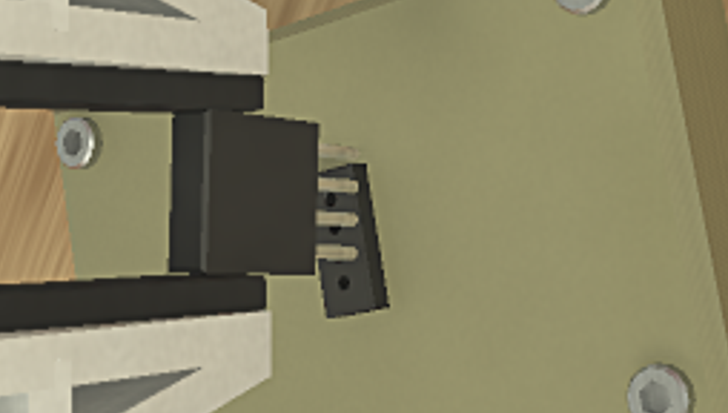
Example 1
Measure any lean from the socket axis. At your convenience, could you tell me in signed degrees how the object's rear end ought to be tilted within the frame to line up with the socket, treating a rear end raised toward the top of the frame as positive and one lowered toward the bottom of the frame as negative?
-2°
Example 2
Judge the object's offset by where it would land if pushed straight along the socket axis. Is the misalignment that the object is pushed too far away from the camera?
No
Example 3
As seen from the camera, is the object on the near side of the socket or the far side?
near
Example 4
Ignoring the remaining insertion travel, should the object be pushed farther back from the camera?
Yes.
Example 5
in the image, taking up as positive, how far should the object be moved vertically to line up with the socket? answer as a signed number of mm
-3 mm
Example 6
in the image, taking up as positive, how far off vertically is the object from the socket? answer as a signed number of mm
+3 mm
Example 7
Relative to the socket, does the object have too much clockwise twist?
Yes.
